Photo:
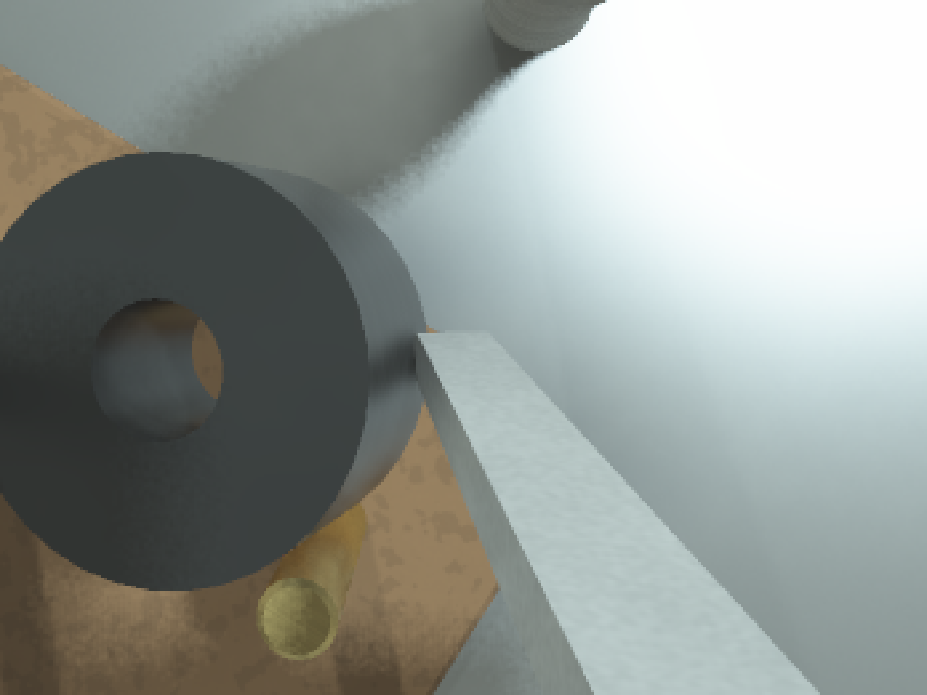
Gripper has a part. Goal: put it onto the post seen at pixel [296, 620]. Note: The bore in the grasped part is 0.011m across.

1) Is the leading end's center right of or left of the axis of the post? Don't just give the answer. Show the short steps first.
Leading end at (247, 351), post at (296, 620)
Gap along the axis ≈ 6.4 mm
Pushed straight on, it lands at (257, 345)
Its miss has a component of 38.9 px left
Scale that way ≈ 10.36 px/mm
Offset = 38.9 / 10.36 = 3.8 mm
Answer: left
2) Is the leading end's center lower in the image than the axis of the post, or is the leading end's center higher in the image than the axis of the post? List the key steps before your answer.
Leading end at (247, 351), post at (296, 620)
Gap along the axis ≈ 6.4 mm
Pushed straight on, it lands at (257, 345)
Its miss has a component of 273.7 px up in the image
Scale that way ≈ 10.45 px/mm
Offset = 273.7 / 10.45 = 26.2 mm
Answer: higher
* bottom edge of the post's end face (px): (296, 654)
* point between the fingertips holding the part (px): (194, 357)
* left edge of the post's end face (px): (262, 619)
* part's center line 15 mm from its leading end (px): (187, 363)
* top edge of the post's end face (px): (296, 586)
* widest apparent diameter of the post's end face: 70 px
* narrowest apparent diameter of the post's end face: 66 px
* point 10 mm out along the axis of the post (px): (283, 652)
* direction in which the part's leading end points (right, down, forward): [0.35, 0.02, 0.94]
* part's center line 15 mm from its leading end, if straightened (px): (220, 365)
